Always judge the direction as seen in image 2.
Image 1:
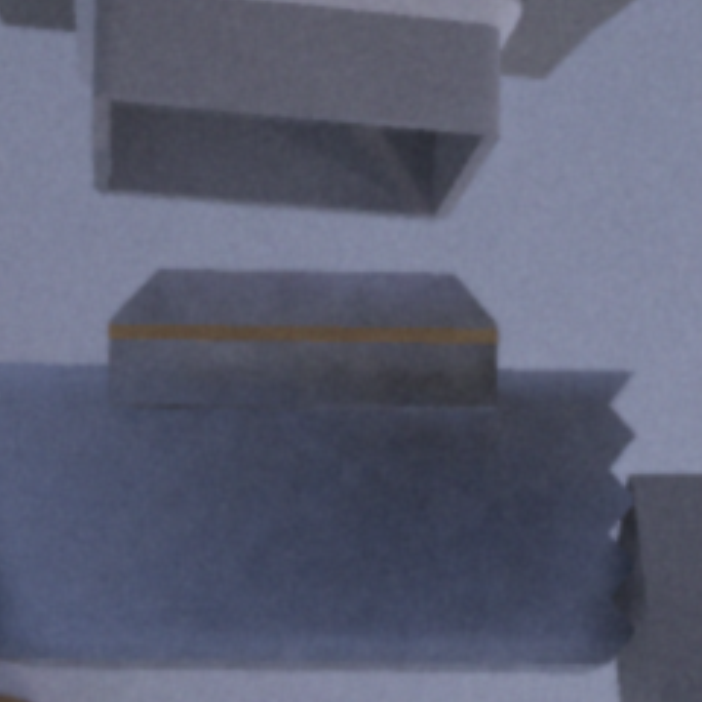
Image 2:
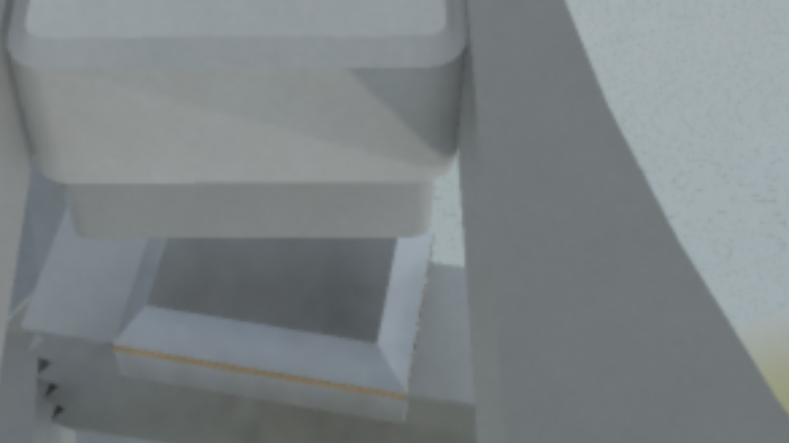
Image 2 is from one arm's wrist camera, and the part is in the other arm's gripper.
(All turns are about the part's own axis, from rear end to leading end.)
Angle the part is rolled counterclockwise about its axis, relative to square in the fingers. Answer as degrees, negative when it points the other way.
0
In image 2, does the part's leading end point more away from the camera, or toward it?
toward
